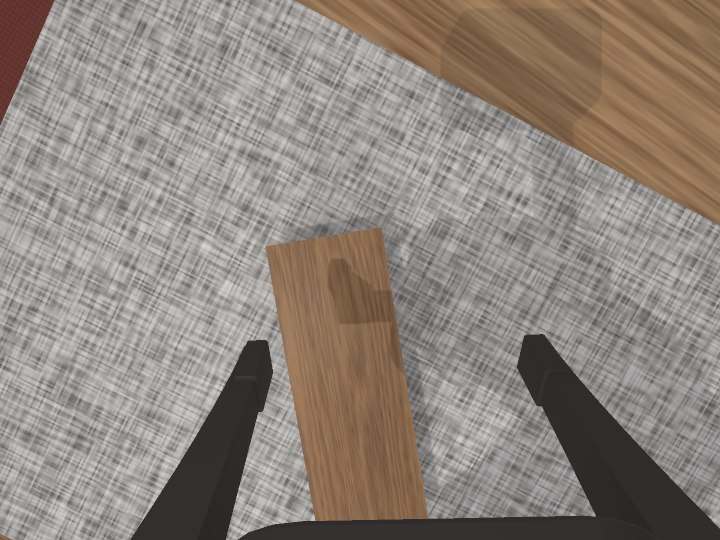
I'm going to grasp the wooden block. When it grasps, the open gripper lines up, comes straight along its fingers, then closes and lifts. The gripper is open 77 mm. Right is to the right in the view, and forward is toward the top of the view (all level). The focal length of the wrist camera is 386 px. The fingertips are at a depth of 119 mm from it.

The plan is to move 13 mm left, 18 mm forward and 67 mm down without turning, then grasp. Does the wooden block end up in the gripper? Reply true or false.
false

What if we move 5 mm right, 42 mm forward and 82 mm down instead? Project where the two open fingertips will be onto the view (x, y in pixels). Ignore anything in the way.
(317, 229) and (466, 225)
